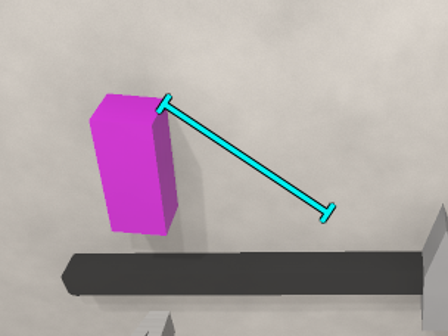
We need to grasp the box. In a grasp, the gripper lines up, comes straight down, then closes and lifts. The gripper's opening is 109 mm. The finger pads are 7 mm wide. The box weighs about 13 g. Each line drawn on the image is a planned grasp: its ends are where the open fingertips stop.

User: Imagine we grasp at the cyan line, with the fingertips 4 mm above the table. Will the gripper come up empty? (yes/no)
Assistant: yes
